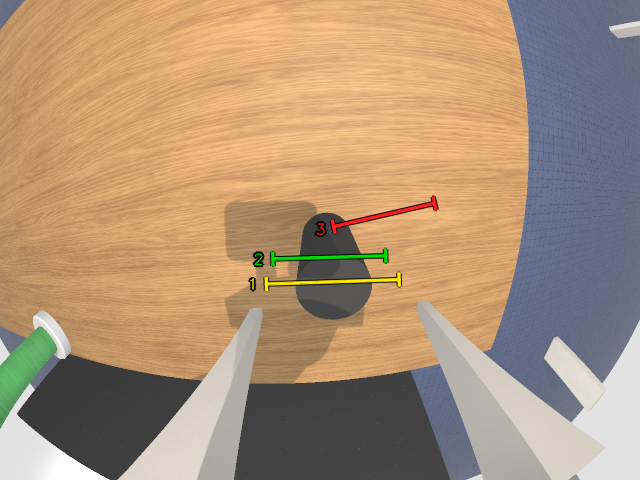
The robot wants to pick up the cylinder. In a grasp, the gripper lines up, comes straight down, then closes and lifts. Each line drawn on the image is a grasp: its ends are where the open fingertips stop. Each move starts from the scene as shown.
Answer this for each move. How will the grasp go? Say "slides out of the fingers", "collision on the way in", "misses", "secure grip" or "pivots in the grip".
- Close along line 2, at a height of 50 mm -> secure grip
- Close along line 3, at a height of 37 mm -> collision on the way in
